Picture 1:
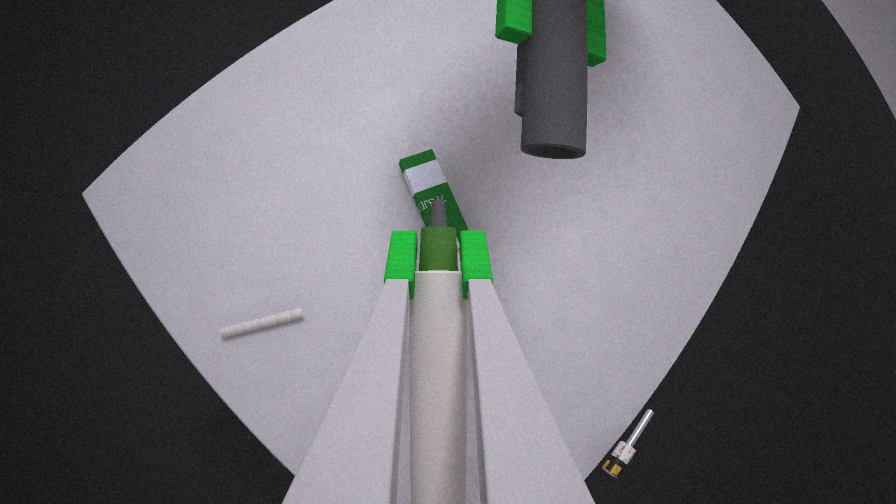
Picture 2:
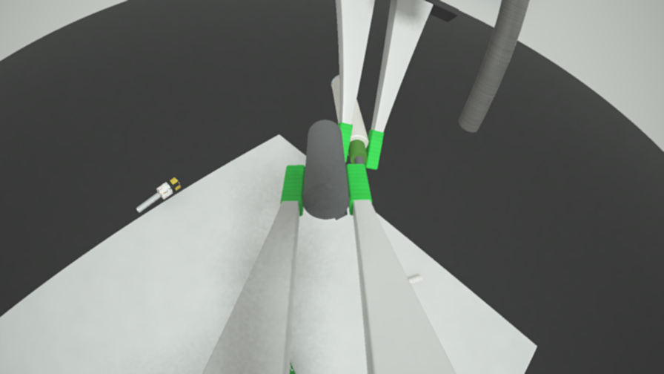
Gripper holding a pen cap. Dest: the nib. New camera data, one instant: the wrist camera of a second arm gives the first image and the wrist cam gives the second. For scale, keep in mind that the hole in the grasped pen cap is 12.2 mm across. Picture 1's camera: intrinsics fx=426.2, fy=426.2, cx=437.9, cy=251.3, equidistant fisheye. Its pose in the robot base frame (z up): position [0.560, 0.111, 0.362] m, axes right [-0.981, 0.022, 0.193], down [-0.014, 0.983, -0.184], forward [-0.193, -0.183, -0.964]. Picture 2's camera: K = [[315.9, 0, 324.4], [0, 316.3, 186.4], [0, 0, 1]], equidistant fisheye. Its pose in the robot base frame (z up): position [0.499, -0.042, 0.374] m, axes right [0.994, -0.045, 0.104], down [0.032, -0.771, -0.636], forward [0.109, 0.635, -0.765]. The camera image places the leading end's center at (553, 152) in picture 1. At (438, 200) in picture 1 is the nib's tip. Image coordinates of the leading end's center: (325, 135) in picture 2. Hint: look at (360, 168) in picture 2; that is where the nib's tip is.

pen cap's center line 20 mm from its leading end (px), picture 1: (555, 76)
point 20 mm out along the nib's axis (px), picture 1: (438, 133)
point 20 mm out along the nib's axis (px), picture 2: (366, 194)
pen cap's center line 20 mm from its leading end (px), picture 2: (325, 157)
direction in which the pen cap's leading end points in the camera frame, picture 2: [-0.01, -0.60, 0.80]
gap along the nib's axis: 8 mm
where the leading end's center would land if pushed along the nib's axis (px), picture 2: (324, 125)
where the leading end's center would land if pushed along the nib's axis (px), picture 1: (554, 184)
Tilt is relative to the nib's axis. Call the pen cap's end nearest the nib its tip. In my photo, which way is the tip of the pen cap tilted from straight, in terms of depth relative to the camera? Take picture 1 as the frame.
Away from the camera
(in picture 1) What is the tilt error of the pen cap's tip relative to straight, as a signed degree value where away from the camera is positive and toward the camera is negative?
+6°
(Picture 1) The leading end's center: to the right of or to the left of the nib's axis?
right
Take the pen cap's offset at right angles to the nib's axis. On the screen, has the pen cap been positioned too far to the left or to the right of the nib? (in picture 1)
It has been positioned too far to the right.
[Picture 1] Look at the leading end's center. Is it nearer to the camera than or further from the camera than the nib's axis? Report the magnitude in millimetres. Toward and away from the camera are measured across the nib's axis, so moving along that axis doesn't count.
nearer, 18 mm
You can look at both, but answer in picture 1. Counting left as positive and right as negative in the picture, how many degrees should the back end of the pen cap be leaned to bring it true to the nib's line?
6°
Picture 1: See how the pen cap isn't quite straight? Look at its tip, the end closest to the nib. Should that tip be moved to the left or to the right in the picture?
Right
